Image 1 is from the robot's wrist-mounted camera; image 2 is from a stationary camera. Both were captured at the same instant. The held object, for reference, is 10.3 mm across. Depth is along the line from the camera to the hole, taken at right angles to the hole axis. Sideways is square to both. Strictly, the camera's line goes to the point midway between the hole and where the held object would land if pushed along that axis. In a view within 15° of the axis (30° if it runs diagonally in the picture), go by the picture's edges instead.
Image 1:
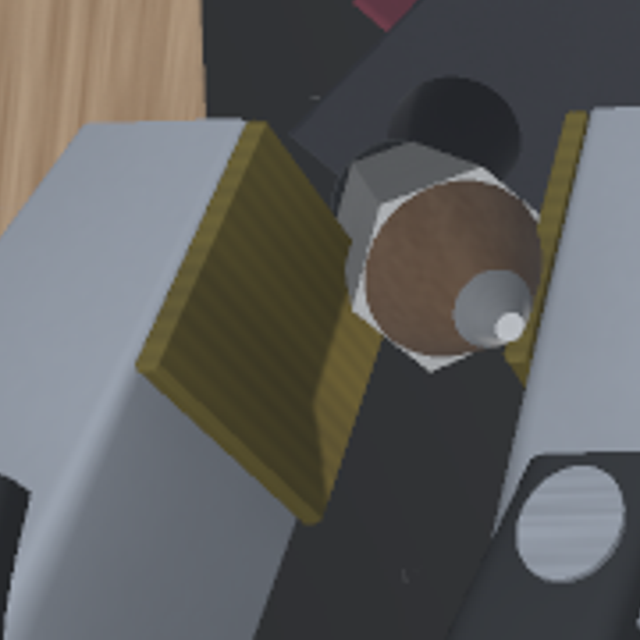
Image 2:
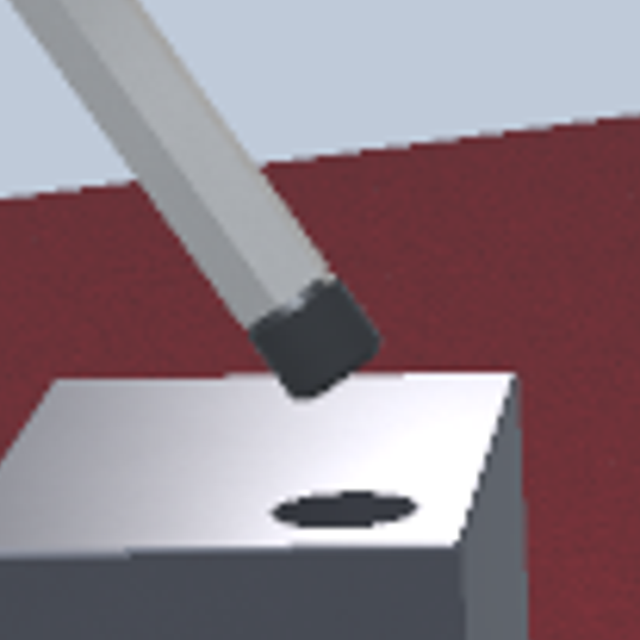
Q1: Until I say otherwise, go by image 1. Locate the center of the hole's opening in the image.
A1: (454, 139)

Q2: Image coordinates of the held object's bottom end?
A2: (391, 193)

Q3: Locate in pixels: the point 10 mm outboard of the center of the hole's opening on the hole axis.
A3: (418, 181)

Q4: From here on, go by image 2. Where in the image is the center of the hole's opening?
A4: (345, 510)

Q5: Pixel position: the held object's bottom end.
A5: (342, 376)

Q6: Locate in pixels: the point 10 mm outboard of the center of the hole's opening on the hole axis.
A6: (339, 408)

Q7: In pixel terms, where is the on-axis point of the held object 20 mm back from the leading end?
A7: (218, 202)

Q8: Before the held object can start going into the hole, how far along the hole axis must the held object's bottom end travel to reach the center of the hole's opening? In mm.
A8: 13.4 mm

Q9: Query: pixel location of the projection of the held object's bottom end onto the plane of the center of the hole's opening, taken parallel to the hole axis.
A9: (350, 513)

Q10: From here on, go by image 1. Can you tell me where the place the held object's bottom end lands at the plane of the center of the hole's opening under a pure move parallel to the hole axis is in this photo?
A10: (442, 135)

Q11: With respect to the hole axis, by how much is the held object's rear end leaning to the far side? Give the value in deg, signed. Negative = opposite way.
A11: -33

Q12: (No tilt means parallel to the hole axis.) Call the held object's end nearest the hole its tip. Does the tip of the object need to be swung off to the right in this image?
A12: Yes.
